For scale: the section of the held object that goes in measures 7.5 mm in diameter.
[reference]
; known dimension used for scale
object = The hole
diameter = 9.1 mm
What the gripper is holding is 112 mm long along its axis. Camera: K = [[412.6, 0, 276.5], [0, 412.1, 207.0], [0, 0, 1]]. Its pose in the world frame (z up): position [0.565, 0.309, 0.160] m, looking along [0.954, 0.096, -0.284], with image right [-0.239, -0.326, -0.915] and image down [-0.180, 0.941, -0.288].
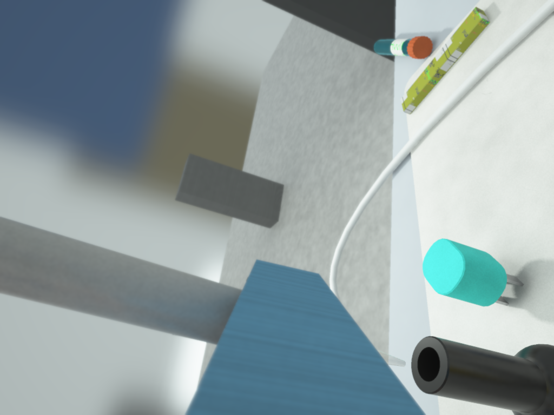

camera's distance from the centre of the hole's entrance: 12.9 cm
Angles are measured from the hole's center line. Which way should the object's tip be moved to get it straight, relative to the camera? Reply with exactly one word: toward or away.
toward
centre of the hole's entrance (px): (428, 364)
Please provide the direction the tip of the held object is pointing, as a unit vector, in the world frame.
[0.10, 0.09, -0.99]
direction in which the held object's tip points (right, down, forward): [0.85, 0.35, 0.39]
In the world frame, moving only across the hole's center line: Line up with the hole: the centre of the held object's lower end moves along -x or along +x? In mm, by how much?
+x, 1.0 mm
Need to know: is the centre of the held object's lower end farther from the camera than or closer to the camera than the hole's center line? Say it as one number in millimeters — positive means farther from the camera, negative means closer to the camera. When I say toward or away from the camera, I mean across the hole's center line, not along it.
-0.5
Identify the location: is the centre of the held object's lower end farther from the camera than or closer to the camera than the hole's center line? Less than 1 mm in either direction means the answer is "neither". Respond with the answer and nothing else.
neither
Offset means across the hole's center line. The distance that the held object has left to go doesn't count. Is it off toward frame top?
No
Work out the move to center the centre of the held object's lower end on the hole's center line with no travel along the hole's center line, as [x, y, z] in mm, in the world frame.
[1.0, -1.0, 0.0]
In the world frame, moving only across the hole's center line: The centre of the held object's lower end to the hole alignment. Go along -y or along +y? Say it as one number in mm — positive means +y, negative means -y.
-1.0
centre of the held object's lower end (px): (403, 363)
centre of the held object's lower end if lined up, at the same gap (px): (403, 358)
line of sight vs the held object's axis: 45°
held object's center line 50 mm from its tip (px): (237, 318)
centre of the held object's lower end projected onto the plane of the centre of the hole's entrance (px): (429, 369)
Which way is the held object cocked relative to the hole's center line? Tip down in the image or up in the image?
down
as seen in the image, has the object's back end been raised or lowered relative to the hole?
it's been raised.
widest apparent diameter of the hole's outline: 35 px
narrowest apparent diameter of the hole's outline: 23 px
